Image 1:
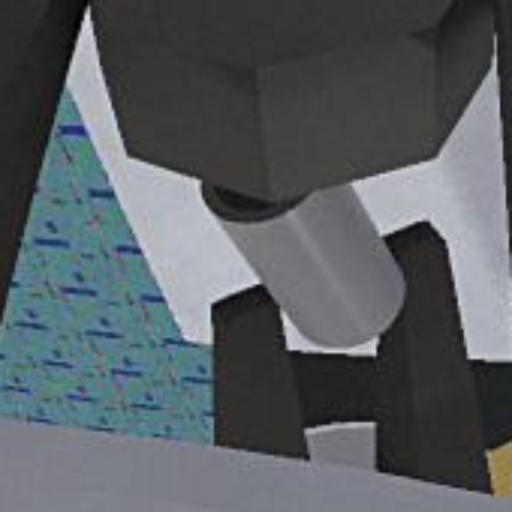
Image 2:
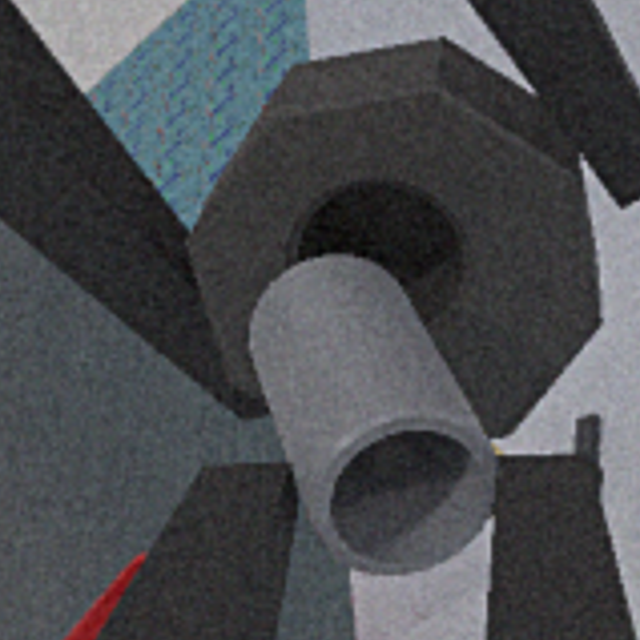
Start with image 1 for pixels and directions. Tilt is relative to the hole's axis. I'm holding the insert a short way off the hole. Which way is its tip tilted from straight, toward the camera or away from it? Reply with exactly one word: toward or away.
toward
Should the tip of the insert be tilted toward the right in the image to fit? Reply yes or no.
yes
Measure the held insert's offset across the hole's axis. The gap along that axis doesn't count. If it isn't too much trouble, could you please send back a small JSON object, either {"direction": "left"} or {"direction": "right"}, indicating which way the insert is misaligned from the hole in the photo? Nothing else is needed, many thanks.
{"direction": "left"}
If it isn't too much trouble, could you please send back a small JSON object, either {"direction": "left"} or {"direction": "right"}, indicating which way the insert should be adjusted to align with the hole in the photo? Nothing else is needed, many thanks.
{"direction": "right"}
